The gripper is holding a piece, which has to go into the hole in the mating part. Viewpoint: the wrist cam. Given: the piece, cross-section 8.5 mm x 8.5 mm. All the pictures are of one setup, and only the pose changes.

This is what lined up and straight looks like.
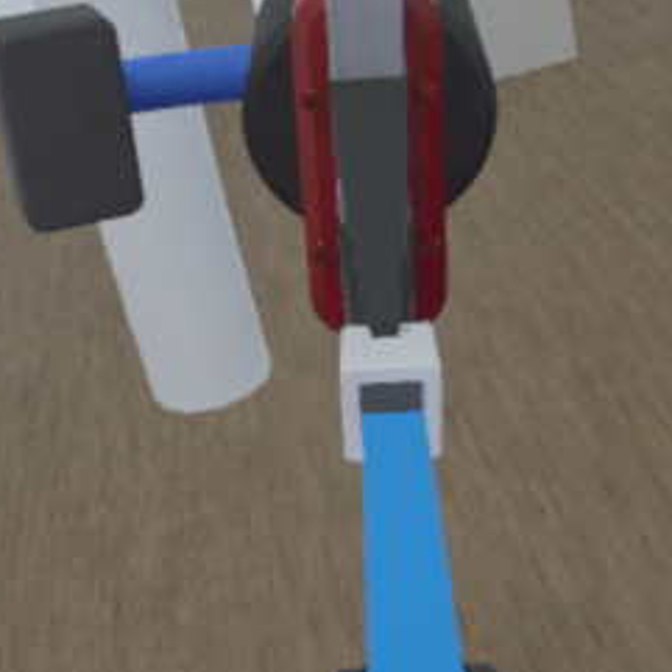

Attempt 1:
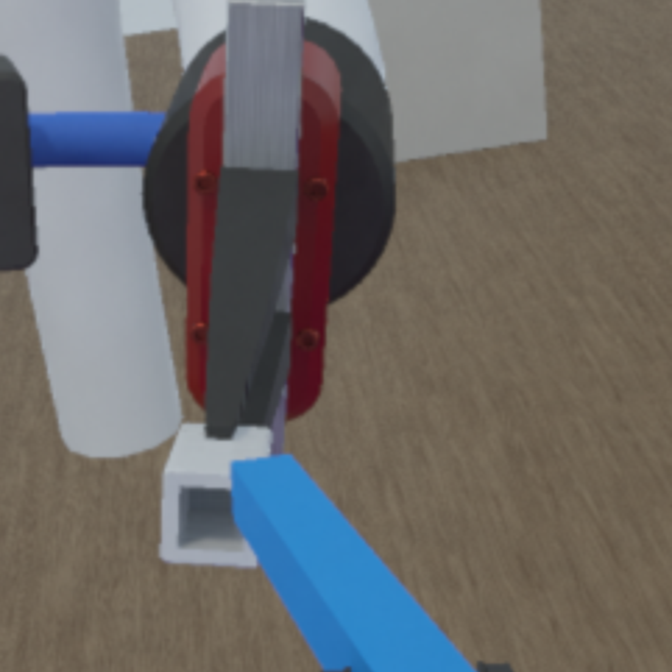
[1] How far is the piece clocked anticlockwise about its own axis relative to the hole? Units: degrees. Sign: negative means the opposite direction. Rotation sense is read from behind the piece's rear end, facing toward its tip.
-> +7

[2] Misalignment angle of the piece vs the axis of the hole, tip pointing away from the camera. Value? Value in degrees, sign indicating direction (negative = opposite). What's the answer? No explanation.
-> +6

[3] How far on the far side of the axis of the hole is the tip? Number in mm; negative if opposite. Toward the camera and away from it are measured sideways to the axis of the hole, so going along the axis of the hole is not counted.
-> -9.4

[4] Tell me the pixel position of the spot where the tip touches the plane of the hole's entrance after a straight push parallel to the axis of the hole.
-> (264, 467)

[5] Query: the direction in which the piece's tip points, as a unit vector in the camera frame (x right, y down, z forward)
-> [-0.21, -0.21, 0.96]

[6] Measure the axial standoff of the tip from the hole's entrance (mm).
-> 8.6 mm

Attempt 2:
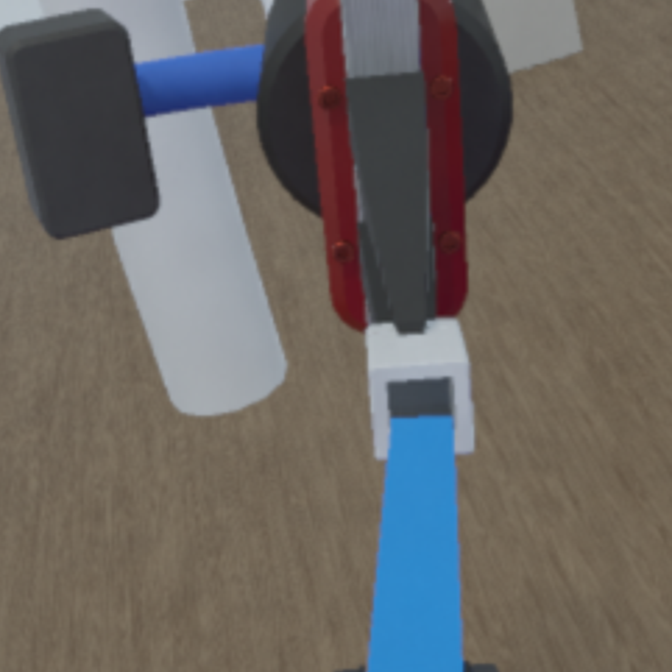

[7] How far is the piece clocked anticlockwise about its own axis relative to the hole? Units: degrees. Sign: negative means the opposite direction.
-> -2

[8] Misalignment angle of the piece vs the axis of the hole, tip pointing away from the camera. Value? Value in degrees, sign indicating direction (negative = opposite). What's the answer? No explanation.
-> +1

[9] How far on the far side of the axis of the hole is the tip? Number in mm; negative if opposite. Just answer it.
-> +1.4

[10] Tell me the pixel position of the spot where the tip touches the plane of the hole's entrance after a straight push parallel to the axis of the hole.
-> (419, 420)

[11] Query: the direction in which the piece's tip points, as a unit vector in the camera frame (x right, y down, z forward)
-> [0.09, -0.29, 0.95]

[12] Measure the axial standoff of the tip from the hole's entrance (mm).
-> 11.2 mm
